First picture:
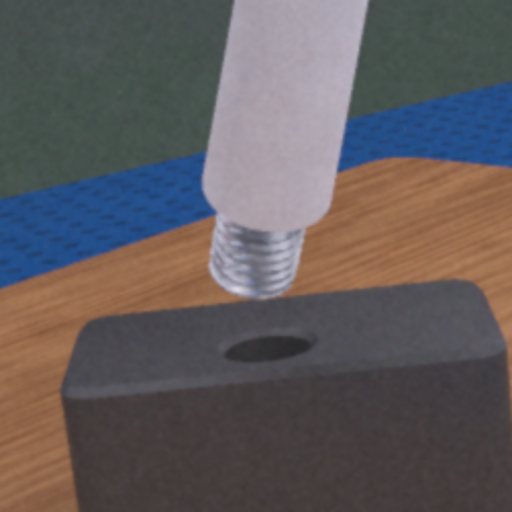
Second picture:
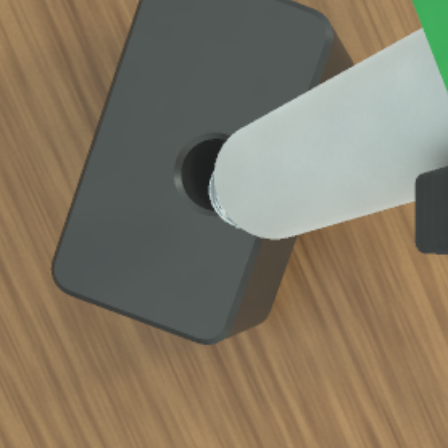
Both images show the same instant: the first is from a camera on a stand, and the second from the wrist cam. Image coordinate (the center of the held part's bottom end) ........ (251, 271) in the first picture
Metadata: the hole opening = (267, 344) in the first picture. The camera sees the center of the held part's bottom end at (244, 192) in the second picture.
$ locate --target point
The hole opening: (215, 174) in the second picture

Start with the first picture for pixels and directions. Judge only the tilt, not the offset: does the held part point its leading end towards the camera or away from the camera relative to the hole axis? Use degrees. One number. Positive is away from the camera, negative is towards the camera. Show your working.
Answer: If it were straight, the held part would be seen about 74° from end-on
It's seen about 47° from end-on
Its tail end leans 74 - 47 = 27° towards the camera, so its leading end points away from the camera
Answer: 27

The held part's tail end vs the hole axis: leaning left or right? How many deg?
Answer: right, 13°

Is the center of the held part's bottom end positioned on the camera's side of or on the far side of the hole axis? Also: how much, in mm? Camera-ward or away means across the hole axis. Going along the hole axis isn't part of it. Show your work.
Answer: The first picture: leading end at (251, 271), hole at (267, 344)
The second picture: leading end at (244, 192), hole at (215, 174)
Let g be the gap along the axis, d the offset away from the first picture's camera, and s the offset to the right in the first picture
s ≈ -1.2 mm
In the first picture it looks 13.3 mm out along the axis: 0.95 g + 0.32 d = 13.3
In the second picture it looks -6.7 mm out along the axis: 0.28 g + 0.96 d - 0.06 s = -6.7
Solving: g = 18.2 mm, d = -12.4 mm
Answer: camera's side, 12.4 mm
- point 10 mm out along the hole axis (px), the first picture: (261, 294)
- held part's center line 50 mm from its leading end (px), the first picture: (292, 45)
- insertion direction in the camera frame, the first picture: [0.13, 0.96, 0.23]
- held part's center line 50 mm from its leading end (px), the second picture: (330, 156)
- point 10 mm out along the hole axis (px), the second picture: (202, 171)
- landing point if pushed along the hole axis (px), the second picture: (264, 196)
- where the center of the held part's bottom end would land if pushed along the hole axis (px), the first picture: (263, 367)

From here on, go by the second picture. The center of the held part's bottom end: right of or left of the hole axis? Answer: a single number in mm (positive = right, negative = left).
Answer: 11.5

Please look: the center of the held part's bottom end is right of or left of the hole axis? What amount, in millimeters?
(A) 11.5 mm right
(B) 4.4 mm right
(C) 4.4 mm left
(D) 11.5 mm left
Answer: A
